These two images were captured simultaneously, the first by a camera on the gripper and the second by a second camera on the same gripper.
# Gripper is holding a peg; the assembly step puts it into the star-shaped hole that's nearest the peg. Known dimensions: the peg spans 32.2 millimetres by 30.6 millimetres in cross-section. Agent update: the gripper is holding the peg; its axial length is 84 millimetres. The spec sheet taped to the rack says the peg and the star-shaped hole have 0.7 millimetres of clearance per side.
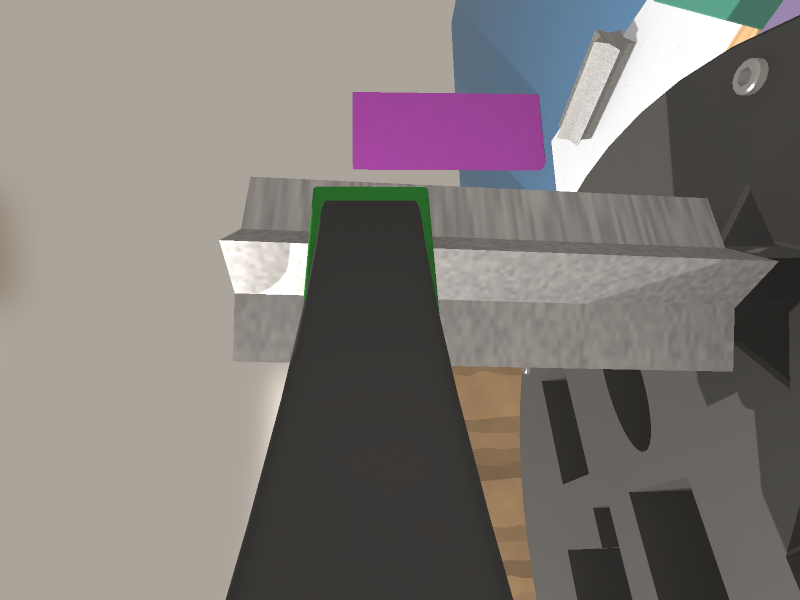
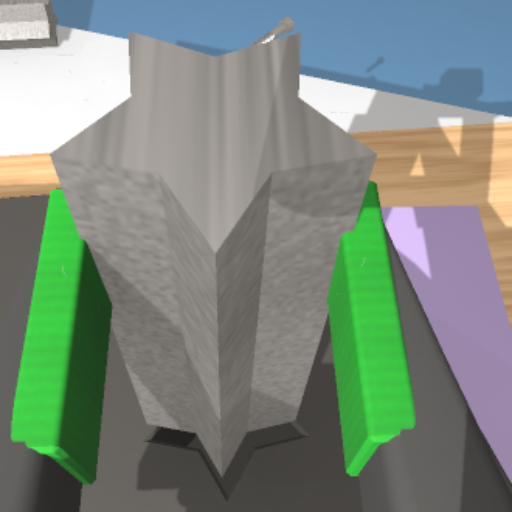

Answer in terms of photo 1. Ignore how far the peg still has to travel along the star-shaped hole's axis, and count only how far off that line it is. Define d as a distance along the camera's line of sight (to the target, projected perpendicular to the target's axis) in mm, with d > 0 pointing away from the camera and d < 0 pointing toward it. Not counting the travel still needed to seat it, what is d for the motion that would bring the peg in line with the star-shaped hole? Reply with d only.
-1
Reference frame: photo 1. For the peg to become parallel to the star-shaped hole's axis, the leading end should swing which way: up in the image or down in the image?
up
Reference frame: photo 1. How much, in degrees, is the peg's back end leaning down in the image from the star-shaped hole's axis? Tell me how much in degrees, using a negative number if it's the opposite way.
-2
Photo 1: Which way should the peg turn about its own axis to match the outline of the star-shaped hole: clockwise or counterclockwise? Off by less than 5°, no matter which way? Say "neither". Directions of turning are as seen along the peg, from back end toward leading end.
neither
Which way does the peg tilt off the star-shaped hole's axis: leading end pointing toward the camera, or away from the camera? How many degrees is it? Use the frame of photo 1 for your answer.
away, 1°
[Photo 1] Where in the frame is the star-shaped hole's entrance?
[739, 288]
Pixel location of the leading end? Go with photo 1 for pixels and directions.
[698, 288]
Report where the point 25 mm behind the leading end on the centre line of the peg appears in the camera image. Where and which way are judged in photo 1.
[571, 284]
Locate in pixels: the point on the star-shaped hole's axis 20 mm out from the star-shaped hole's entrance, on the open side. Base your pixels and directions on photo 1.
[637, 289]
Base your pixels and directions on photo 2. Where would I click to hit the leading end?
[221, 399]
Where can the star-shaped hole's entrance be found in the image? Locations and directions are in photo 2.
[226, 412]
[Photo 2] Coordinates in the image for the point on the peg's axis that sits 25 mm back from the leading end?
[220, 352]
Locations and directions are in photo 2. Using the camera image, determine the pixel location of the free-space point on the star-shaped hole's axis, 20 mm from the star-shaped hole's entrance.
[223, 382]
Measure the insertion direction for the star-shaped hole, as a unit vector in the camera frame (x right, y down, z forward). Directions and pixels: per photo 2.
[0.00, 0.51, 0.86]
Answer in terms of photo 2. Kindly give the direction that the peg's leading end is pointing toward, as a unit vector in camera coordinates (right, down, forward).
[-0.04, 0.53, 0.85]
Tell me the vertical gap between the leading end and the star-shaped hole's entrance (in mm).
7 mm
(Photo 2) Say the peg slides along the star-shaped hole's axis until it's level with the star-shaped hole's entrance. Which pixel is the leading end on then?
[222, 409]
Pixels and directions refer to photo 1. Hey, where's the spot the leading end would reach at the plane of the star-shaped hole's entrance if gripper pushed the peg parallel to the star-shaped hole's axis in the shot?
[734, 287]
